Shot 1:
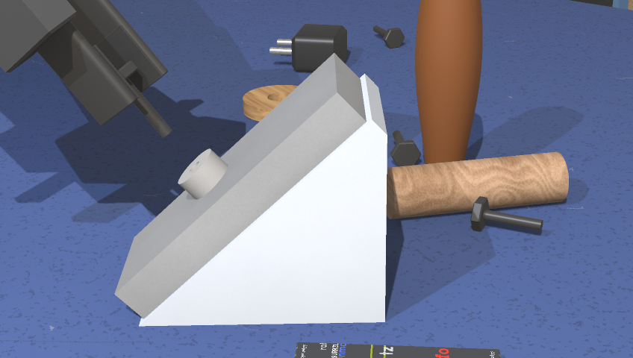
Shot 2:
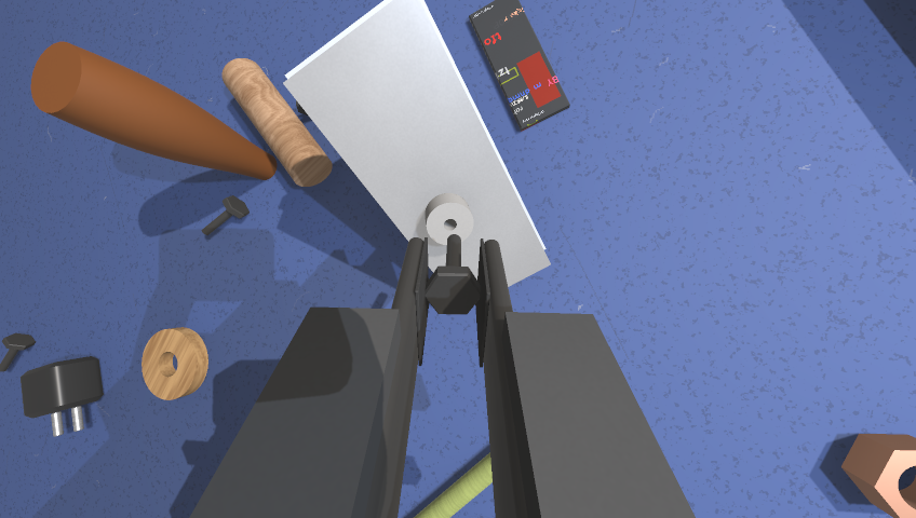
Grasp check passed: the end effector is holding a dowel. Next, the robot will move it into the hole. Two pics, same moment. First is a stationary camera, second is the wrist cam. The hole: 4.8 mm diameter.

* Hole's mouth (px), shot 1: (194, 166)
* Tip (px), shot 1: (167, 134)
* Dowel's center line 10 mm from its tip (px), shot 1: (149, 112)
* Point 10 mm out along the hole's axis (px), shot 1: (174, 148)
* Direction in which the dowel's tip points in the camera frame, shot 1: [0.62, 0.76, 0.21]
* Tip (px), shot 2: (454, 240)
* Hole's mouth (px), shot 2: (450, 224)
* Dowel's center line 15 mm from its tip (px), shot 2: (453, 265)
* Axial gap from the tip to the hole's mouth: 15.7 mm
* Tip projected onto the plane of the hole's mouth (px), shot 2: (448, 218)
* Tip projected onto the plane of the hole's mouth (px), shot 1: (198, 162)
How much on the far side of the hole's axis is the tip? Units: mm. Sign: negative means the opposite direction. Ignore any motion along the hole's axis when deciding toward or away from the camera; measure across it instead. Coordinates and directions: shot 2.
-2.6
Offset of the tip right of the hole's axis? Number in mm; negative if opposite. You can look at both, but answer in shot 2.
-0.1
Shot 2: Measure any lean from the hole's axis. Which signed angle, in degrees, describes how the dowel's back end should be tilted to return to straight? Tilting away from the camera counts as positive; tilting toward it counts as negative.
+3.2°
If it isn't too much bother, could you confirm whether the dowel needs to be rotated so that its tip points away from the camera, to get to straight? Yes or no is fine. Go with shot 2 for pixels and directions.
No
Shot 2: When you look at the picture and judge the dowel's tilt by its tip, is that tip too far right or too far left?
The tip is too far right.
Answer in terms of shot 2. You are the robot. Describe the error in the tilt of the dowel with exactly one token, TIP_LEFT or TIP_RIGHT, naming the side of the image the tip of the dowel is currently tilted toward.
TIP_RIGHT
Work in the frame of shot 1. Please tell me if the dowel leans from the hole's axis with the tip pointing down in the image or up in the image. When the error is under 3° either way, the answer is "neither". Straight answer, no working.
Down
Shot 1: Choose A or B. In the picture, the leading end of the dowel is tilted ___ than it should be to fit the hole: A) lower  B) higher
A
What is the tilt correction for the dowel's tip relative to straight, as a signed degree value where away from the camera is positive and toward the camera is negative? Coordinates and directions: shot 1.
+4.3°
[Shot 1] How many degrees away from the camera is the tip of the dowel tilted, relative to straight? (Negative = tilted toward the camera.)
-4.3°
